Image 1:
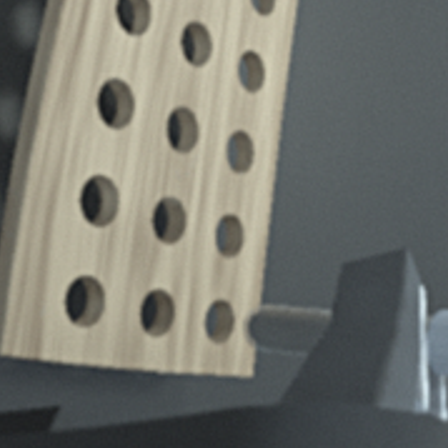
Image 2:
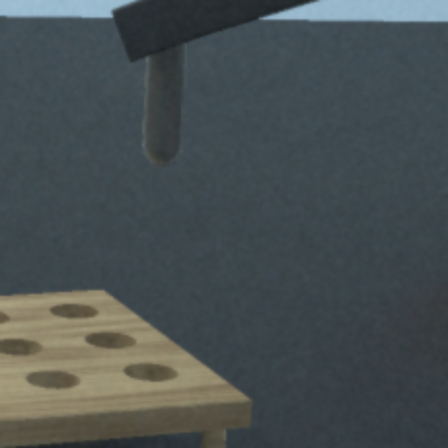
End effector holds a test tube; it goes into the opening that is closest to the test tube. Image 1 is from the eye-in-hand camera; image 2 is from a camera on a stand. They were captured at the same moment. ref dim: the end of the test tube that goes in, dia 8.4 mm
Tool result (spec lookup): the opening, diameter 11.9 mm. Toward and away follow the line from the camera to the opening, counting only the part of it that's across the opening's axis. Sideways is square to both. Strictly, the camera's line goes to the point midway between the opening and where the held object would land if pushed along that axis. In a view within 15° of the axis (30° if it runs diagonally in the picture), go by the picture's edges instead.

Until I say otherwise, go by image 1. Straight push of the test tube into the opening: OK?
Yes. It's lined up and straight, so push it straight in.
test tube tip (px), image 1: (248, 326)
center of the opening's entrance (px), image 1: (85, 301)
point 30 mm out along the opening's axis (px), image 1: (183, 317)
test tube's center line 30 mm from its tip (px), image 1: (390, 339)
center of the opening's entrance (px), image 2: (150, 372)
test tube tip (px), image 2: (161, 165)
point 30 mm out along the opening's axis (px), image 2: (157, 239)
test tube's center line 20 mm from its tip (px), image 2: (165, 72)
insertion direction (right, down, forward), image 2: [0.00, 0.97, 0.25]
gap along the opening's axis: 46.4 mm
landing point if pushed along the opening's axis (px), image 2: (150, 372)
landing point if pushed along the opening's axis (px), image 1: (85, 301)
